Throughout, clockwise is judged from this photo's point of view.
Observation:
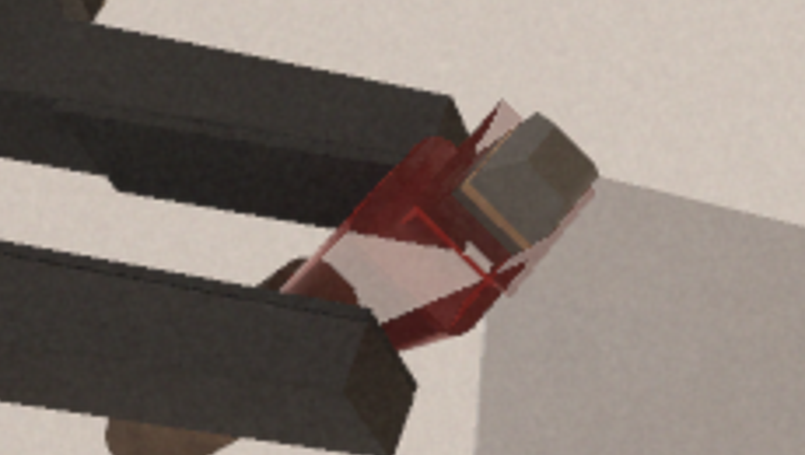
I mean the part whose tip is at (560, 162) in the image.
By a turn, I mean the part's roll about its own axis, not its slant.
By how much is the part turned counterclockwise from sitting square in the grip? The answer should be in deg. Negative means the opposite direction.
-19
